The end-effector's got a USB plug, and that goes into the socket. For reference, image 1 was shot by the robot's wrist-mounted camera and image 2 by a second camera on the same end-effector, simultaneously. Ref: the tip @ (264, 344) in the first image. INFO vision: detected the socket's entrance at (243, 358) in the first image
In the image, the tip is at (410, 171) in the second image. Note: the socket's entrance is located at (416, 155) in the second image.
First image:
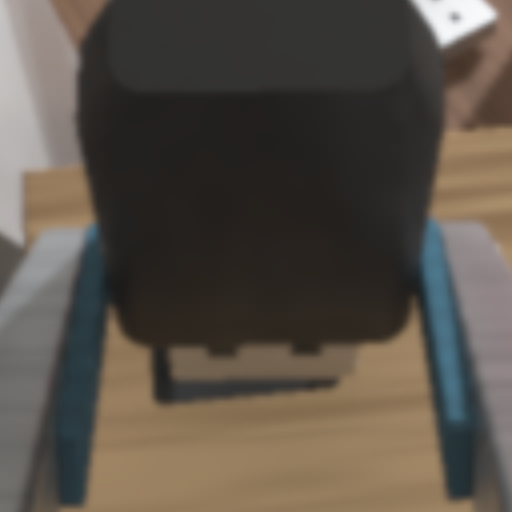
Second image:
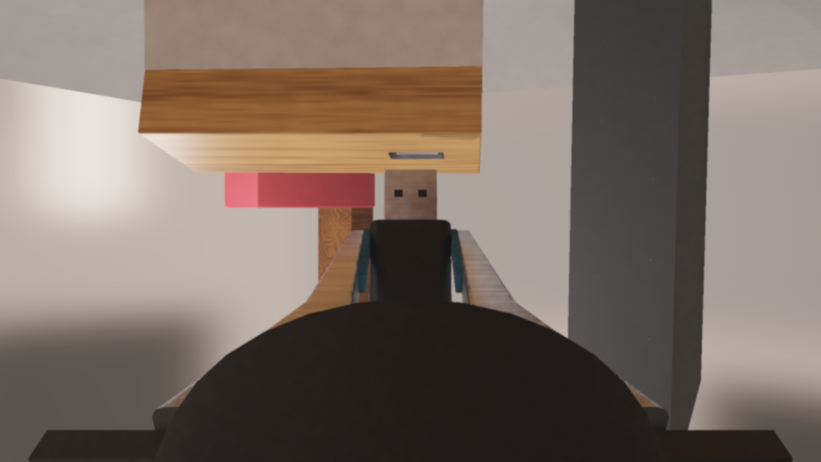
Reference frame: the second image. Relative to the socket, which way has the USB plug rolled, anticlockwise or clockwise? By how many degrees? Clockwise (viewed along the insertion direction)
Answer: Clockwise, 5°

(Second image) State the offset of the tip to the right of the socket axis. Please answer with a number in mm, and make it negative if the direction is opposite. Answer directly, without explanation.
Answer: -1.3

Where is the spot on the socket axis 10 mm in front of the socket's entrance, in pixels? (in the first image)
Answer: (246, 308)

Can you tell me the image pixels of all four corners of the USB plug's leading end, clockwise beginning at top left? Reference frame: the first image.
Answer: (173, 312), (353, 309), (356, 377), (172, 381)

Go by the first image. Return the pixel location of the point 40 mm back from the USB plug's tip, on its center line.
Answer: (260, 84)

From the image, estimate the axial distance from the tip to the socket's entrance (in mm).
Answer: 4.0 mm

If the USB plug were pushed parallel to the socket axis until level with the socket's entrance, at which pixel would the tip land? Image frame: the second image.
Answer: (411, 155)

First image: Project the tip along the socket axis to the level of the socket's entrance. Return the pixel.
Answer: (262, 363)
